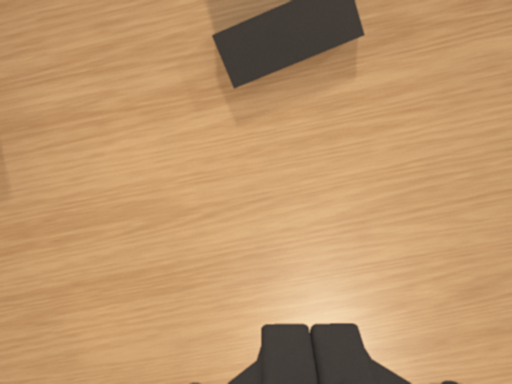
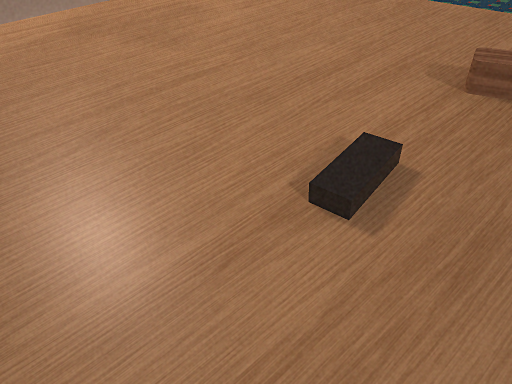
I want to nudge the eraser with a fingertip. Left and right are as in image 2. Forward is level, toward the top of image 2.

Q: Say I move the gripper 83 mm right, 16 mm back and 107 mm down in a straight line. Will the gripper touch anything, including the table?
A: No.
